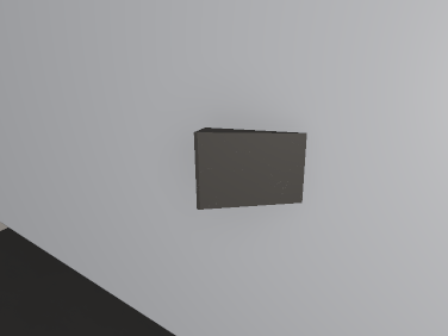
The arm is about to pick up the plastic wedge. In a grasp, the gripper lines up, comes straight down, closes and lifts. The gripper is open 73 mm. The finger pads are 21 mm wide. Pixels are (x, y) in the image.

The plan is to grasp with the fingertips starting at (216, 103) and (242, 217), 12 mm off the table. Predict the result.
It's held firmly, and lifts cleanly.
